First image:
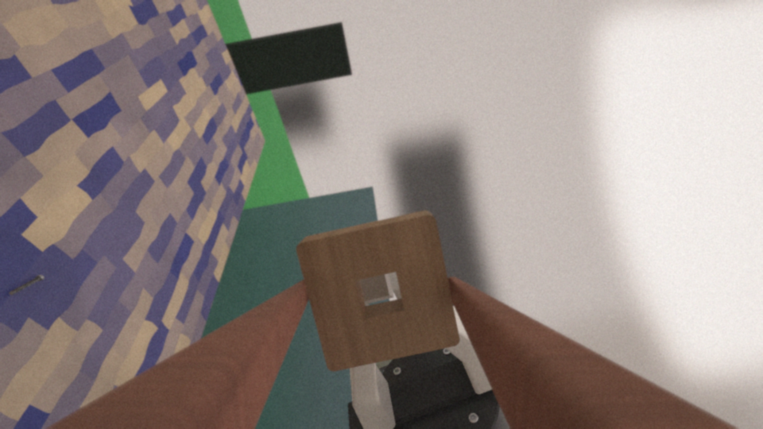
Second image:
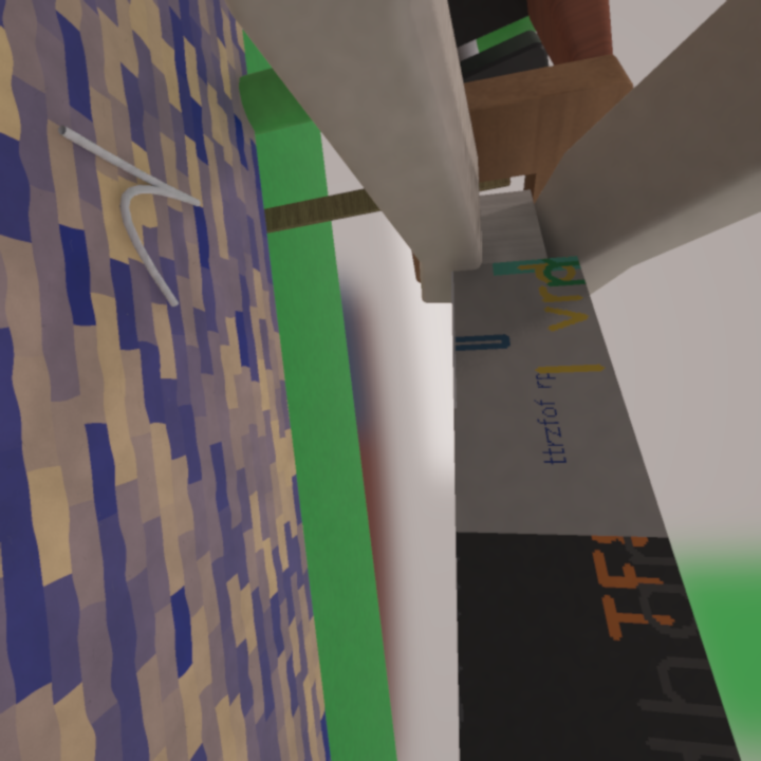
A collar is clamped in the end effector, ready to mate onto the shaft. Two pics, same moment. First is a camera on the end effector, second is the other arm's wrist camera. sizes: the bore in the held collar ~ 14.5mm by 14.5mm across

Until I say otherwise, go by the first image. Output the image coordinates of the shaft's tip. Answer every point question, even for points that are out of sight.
[374, 286]
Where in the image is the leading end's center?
[379, 284]
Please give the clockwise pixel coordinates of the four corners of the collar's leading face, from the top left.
[301, 237], [429, 209], [454, 329], [332, 355]
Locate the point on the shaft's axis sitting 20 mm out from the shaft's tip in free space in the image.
[375, 297]
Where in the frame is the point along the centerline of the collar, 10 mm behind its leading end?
[379, 294]
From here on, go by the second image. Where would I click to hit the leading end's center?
[502, 204]
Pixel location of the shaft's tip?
[496, 217]
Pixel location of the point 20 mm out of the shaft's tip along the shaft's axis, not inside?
[490, 177]
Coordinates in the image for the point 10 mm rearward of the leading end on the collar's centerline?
[497, 180]
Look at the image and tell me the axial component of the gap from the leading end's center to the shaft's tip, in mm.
9 mm
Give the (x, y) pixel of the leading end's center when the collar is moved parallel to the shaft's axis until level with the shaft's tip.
[505, 223]
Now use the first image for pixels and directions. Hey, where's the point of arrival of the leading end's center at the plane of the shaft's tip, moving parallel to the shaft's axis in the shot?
[378, 280]
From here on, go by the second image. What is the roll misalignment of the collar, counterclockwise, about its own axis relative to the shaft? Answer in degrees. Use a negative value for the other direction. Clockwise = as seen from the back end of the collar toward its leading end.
-0.5
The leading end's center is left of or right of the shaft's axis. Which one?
Right
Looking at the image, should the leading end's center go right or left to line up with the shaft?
Left
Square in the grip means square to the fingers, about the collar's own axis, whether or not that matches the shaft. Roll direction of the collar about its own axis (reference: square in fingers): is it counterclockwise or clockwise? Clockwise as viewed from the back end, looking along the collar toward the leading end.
Counterclockwise
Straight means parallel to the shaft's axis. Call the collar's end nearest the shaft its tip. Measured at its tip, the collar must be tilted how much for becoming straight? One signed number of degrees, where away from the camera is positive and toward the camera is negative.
-9.2°
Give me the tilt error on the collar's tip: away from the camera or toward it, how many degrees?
Away from the camera, 9.2°
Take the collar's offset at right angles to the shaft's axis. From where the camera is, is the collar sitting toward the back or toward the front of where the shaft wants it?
back
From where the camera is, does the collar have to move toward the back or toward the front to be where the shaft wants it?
front
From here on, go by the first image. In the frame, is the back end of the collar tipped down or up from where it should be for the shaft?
down
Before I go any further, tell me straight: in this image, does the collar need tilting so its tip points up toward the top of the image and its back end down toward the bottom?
No
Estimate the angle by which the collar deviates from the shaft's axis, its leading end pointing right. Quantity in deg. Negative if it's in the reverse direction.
1.9
